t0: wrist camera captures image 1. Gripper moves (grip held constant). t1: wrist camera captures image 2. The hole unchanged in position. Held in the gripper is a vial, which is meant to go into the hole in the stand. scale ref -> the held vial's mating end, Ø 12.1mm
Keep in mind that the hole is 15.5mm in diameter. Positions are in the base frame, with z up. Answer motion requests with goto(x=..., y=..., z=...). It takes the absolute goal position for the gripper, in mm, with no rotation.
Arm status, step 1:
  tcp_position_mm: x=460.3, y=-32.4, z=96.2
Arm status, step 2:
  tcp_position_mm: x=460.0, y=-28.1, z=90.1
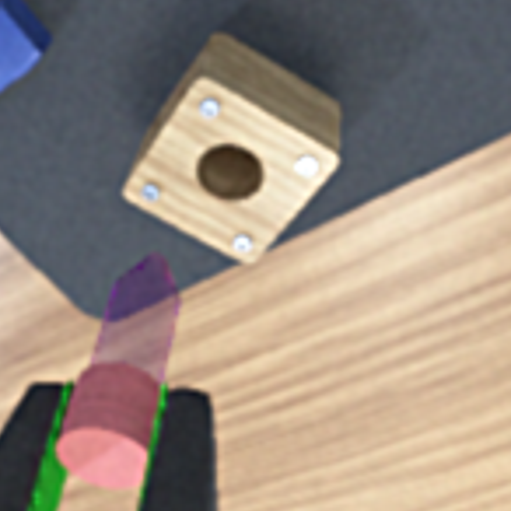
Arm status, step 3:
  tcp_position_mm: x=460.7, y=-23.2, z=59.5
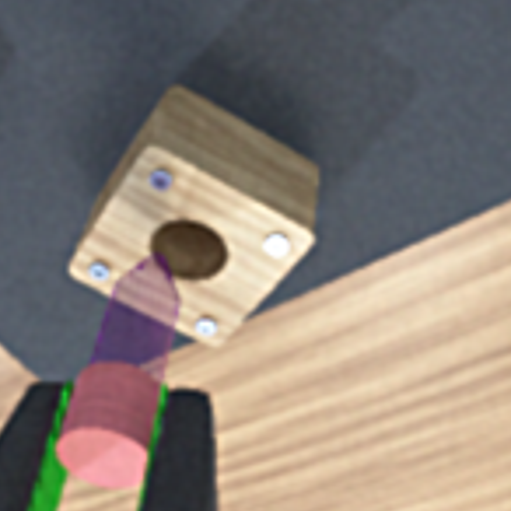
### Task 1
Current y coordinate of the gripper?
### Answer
-23.2 mm
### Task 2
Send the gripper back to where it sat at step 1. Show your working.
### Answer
Now at x=460.7, y=-23.2, z=59.5
Move by x=-0.4, y=-9.2, z=36.7
x: 460.7 - 0.4 = 460.3
y: -23.2 - 9.2 = -32.4
z: 59.5 + 36.7 = 96.2
Answer: goto(x=460.3, y=-32.4, z=96.2)
